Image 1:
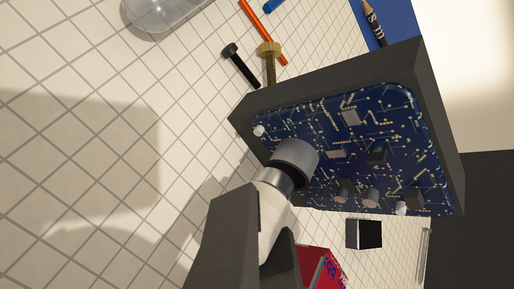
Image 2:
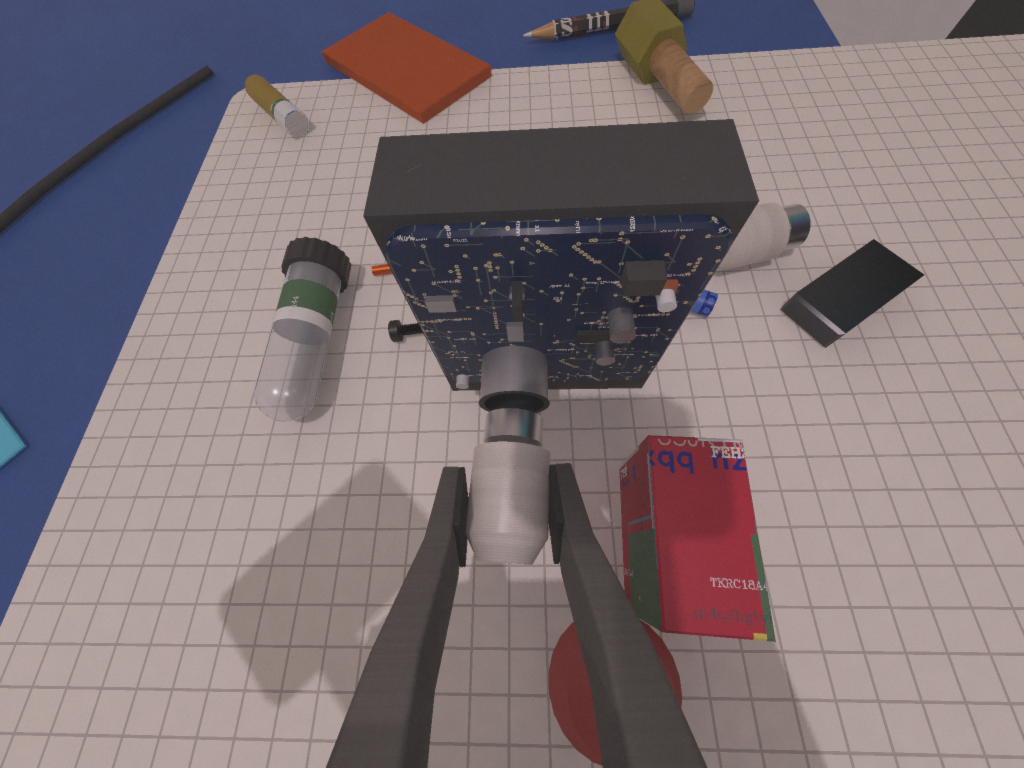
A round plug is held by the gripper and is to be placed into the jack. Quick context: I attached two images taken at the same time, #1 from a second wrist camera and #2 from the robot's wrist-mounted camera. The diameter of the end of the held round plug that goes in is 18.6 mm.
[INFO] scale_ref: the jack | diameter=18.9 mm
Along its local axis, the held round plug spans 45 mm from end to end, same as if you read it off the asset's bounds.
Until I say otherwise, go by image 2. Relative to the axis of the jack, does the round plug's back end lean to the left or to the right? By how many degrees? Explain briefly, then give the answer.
Tip at [515, 410]
30 mm back along its center line: [508, 505]
If it were straight, that would be at [514, 506]
The difference has a component of 6.0 px to the left
At about 3.39 px/mm, that's 6.0 / 3.39 = 1.8 mm
Its back end leans asin(1.8 / 30) = 3° that way, so its tip points to the right
So: Left, 3°
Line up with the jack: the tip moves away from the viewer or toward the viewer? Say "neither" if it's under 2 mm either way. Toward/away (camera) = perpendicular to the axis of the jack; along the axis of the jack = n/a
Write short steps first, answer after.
Image 2: tip at [515, 410], jack at [514, 404]
Image 1: tip at [278, 177], jack at [286, 176]
Let g be the gap along the axis, d the offset away from image 2's camera, and s the offset to the right in image 2
s ≈ 0.3 mm
In image 2 it looks 2.1 mm out along the axis: 0.94 g + 0.35 d = 2.1
In image 1 it looks -3.0 mm across the axis (right is positive): -0.72 d + 0.7 s = -3.0
Solving: g = 0.6 mm, d = 4.5 mm
So: Toward
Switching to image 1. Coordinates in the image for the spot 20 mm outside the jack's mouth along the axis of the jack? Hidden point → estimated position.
[268, 210]
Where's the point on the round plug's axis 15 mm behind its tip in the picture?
[264, 201]
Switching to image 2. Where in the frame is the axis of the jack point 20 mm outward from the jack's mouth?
[513, 467]
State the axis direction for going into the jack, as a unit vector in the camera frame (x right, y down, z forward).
[0.01, -0.92, 0.39]
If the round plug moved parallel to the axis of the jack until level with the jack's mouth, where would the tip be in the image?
[515, 408]
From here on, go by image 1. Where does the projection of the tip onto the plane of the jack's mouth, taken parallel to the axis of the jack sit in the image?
[279, 176]
